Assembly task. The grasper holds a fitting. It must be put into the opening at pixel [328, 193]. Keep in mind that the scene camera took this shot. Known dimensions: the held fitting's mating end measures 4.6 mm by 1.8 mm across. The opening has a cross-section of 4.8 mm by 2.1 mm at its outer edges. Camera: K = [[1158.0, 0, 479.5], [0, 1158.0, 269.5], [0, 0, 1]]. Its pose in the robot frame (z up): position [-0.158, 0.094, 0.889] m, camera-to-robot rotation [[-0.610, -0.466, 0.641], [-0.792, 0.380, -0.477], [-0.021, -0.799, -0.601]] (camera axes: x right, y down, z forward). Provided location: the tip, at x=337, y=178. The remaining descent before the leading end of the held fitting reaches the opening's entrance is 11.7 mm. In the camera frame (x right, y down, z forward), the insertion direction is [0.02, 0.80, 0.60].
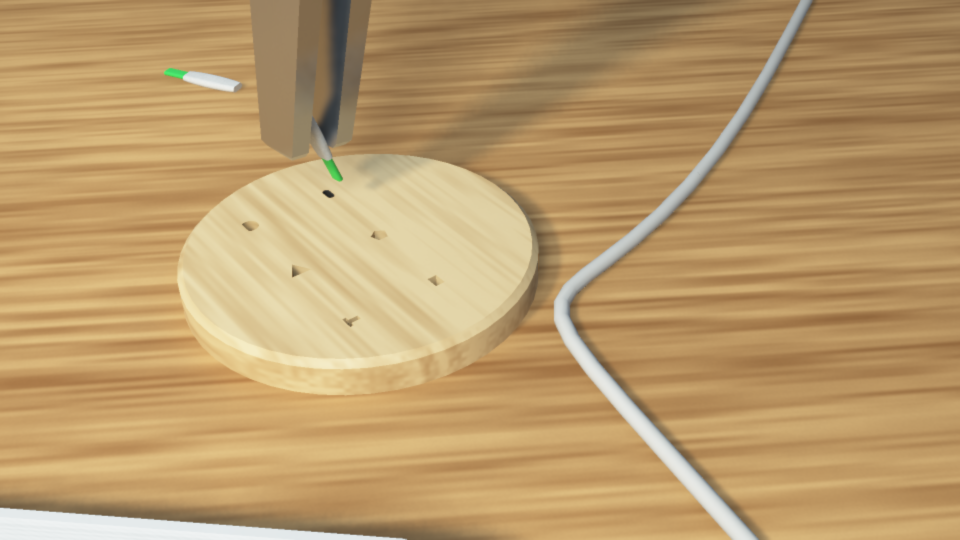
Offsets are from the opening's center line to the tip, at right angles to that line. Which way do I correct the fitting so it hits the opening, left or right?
left
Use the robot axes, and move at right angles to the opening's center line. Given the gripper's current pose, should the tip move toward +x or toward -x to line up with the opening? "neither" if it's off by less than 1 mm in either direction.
+x
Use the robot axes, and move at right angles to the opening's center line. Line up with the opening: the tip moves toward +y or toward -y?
-y
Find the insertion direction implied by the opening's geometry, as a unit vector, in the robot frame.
[0.00, 0.00, -1.00]
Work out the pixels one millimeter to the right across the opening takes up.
3.1
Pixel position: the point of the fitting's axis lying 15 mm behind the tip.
x=319, y=144
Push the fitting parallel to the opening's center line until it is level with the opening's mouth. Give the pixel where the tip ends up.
x=341, y=209
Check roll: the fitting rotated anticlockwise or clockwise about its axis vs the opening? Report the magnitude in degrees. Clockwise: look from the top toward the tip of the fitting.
Unclear from this view: probably between 19° clockwise and 12° anticlockwise. I'd look again from closer, or from another side.
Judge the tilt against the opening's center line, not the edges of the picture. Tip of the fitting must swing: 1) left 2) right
1
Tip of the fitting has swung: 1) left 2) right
2
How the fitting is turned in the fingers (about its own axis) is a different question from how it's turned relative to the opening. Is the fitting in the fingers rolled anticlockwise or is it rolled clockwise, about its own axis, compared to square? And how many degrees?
Hard to tell from this view: somewhere between 18° clockwise and 13° anticlockwise. I'd look again from closer, or from another side.
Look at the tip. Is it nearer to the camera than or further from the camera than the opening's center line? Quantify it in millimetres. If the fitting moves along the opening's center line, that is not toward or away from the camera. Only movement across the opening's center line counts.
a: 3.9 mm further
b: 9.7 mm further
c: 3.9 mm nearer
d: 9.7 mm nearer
d
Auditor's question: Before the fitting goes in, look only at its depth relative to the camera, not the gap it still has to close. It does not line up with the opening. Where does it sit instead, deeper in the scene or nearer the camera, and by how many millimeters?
Nearer the camera, 9.7 mm
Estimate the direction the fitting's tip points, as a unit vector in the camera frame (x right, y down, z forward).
[0.28, 0.62, 0.73]
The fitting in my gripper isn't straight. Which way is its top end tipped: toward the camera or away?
Toward the camera.
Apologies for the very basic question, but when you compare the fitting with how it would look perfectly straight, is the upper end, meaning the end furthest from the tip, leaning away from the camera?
No
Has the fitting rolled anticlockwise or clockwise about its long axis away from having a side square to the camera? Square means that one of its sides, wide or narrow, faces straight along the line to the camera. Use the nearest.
Anticlockwise
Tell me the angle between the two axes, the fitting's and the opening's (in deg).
20
